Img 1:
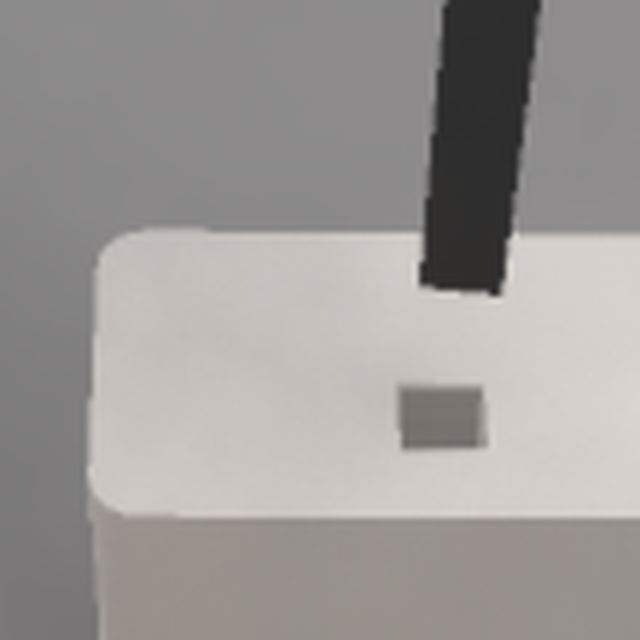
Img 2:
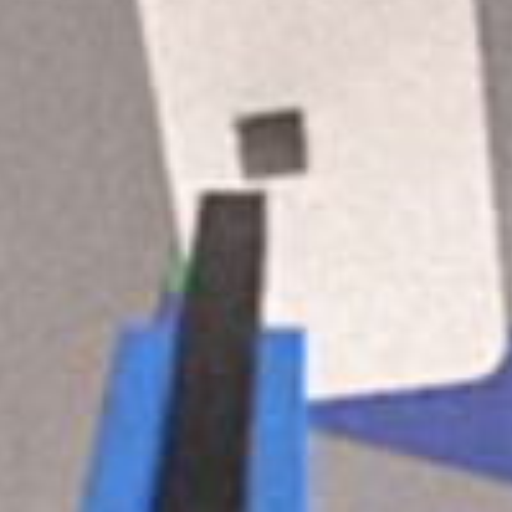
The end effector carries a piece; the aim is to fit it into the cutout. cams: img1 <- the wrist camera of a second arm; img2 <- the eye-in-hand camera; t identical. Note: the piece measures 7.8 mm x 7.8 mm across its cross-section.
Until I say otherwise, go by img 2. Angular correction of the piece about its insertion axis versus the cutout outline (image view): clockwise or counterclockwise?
counterclockwise
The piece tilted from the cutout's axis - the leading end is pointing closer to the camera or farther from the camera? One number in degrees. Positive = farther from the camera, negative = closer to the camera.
0
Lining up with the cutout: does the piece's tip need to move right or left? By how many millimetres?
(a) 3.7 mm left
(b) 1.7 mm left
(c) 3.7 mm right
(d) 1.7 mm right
c
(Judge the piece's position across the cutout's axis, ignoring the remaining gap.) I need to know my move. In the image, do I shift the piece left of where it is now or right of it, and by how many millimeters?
Right of it, 3.7 mm
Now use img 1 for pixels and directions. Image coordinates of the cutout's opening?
(442, 417)
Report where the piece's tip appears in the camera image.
(463, 262)
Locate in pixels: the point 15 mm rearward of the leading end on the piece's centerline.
(477, 138)
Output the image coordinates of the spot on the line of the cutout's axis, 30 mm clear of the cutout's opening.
(466, 198)
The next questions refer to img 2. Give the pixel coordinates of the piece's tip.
(234, 221)
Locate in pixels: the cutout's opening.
(271, 146)
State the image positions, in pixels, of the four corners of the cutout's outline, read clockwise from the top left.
(231, 117), (302, 107), (311, 175), (242, 184)
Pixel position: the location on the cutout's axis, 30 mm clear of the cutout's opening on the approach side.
(266, 233)
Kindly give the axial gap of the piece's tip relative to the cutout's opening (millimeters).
25.5
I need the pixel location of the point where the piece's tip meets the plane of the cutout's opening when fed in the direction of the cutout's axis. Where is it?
(242, 149)
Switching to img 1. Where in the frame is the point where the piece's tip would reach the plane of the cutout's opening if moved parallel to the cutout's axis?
(443, 444)
